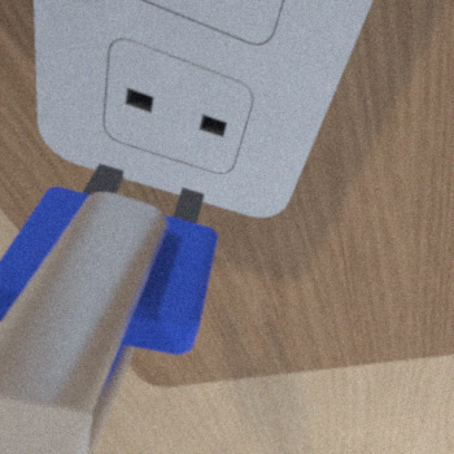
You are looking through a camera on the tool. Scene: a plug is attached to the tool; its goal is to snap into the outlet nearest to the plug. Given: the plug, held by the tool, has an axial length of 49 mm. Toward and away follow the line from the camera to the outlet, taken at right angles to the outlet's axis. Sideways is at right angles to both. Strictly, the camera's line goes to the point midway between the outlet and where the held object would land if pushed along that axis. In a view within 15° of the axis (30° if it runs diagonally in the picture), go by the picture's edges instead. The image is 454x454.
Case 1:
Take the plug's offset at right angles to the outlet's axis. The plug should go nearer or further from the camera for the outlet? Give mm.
Nearer, 11 mm.
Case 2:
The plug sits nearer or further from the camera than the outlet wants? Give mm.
Further, 11 mm.
